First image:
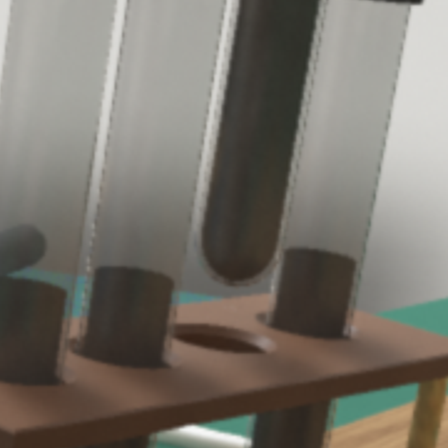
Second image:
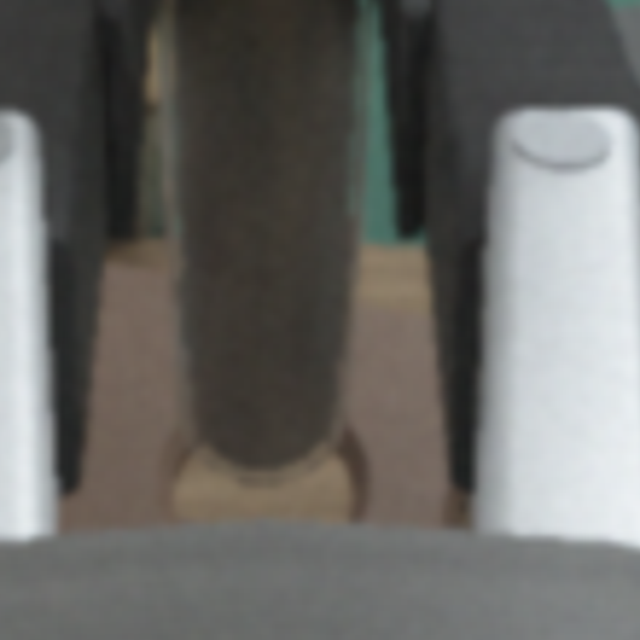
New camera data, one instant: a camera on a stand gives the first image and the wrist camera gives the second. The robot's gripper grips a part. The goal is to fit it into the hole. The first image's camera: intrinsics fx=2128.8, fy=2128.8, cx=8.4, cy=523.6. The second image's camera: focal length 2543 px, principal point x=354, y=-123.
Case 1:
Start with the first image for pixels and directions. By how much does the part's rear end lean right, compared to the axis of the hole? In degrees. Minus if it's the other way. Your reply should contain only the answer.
0

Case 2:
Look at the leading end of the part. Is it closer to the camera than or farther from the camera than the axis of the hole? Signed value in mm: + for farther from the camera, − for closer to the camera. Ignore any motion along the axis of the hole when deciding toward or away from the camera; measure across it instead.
-0.2

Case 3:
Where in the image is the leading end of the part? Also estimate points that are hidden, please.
x=231, y=284

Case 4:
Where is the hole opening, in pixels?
x=220, y=338

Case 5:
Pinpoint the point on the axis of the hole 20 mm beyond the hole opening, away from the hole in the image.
x=240, y=216

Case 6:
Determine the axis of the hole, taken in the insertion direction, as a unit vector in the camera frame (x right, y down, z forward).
[-0.13, 0.94, 0.32]

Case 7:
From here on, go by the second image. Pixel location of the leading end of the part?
x=263, y=436

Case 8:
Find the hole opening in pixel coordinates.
x=263, y=481

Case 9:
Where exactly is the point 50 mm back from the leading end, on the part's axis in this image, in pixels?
x=265, y=94

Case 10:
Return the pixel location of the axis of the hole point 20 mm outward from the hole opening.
x=263, y=367

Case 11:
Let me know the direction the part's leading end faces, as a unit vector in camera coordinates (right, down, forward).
[-0.03, 0.64, 0.77]

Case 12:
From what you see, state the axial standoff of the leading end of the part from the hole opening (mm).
9.0 mm

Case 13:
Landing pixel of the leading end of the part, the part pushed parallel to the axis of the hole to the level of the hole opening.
x=263, y=485

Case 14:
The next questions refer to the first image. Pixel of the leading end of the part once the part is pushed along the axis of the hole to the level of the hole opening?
x=222, y=338
